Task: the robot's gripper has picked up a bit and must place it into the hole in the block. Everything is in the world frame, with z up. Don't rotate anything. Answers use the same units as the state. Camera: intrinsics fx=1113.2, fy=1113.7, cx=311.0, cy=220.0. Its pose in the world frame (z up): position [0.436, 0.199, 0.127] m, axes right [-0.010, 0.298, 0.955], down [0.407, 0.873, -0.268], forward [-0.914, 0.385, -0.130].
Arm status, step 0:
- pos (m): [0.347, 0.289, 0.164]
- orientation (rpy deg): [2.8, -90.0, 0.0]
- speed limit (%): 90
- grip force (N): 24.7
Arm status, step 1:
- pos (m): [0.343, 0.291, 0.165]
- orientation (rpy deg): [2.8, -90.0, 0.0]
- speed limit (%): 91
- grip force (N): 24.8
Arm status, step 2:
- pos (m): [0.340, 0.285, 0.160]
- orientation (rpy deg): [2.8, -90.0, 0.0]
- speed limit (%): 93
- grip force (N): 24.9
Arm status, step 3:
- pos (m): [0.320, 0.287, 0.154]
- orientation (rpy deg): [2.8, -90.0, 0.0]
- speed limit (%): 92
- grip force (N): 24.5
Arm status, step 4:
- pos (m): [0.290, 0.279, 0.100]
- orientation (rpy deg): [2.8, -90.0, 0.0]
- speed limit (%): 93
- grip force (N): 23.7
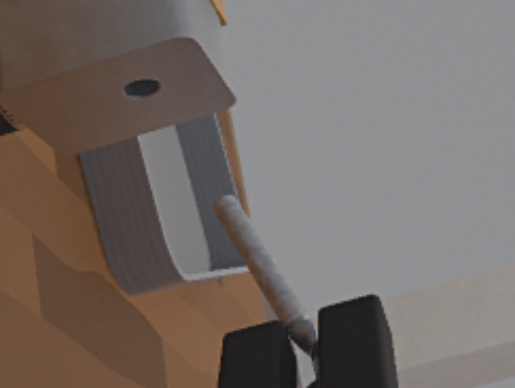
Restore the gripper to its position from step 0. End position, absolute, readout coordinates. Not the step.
[0.347, 0.289, 0.164]
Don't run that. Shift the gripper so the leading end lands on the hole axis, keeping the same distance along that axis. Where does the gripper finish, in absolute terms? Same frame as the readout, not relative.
[0.295, 0.275, 0.092]
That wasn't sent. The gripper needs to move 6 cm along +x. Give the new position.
[0.350, 0.279, 0.100]
